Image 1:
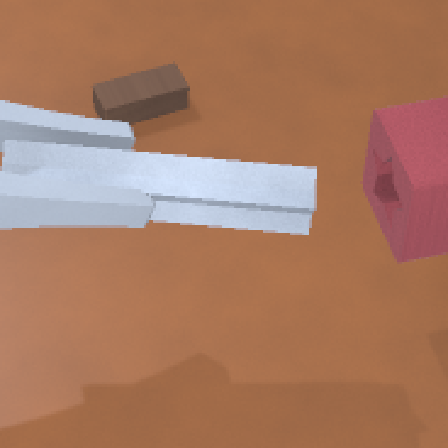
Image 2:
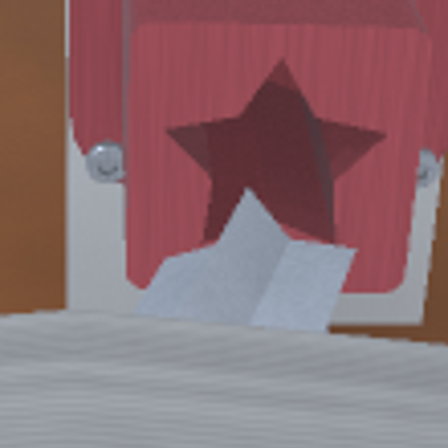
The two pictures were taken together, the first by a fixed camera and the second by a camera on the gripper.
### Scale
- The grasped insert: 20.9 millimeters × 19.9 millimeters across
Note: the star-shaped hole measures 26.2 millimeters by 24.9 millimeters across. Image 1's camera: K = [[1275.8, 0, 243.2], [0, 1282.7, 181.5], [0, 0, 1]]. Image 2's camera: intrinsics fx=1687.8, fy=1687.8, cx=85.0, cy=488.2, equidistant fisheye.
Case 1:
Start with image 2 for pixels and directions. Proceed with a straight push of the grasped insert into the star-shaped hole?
Not yet. Swing the grasped insert's back end 16° right and 8° to the far side, pivoting on its tip. Twist it 13° clockwise, as seen from its back end. Move the grasped insert 3.4 mm right and 1.6 mm to the near side. Then push it straight in.
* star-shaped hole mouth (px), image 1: (386, 186)
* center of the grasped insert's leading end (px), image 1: (311, 198)
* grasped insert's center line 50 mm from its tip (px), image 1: (146, 183)
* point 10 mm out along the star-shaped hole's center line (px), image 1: (355, 192)
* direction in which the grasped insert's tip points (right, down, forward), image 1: [0.99, 0.09, 0.07]
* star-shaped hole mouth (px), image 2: (274, 163)
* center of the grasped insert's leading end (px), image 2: (264, 282)
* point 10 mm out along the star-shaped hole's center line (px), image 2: (282, 205)
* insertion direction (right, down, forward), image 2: [0.00, -0.63, 0.77]
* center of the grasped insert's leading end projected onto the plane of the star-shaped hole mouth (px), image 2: (248, 179)
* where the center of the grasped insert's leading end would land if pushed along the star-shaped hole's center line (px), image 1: (382, 184)
